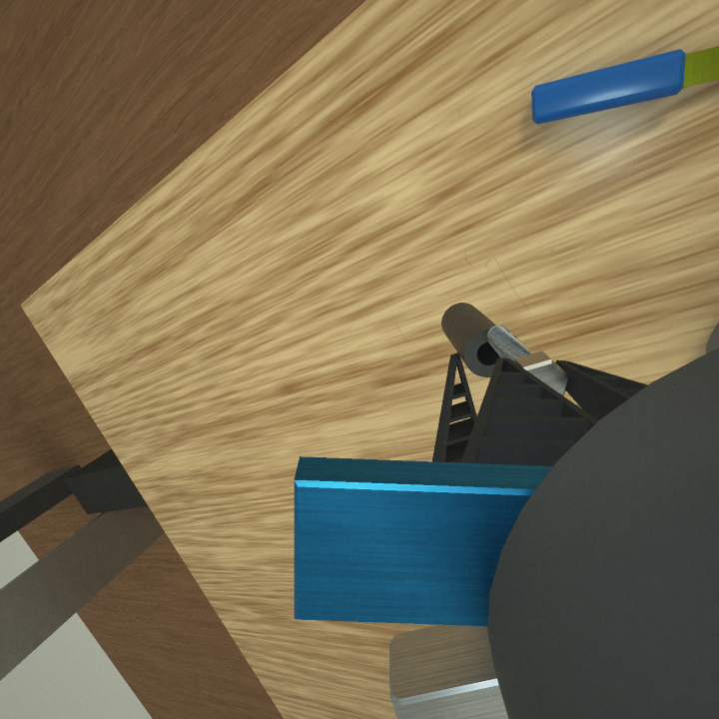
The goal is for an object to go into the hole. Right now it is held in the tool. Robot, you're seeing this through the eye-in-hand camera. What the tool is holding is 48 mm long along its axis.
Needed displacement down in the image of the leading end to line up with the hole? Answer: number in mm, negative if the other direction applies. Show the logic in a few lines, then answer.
Leading end at [498, 335], hole at [489, 353]
Gap along the axis ≈ 1.9 mm
Pushed straight in, it lands at [496, 334]
Its miss has a component of 19.7 px up in the image
Scale that way ≈ 2.66 px/mm
Offset = 19.7 / 2.66 = 7.4 mm
=> 7.4
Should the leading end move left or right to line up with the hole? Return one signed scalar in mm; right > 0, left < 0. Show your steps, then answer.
Leading end at [498, 335], hole at [489, 353]
Gap along the axis ≈ 1.9 mm
Pushed straight in, it lands at [496, 334]
Its miss has a component of 5.2 px right
Scale that way ≈ 2.76 px/mm
Offset = 5.2 / 2.76 = 1.9 mm
=> -1.9
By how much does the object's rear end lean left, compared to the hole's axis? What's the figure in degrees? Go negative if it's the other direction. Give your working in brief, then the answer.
Leading end at [498, 335]
30 mm back along its center line: [523, 363]
If it were straight, that would be at [528, 362]
The difference has a component of 5.2 px left
At about 3.43 px/mm, that's 5.2 / 3.43 = 1.5 mm
Its rear end leans asin(1.5 / 30) = 3° that way, so its leading end points right
=> 3
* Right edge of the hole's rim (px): [502, 353]
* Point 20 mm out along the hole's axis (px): [506, 372]
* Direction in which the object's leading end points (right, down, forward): [0.05, -0.31, 0.95]
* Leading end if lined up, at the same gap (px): [491, 355]
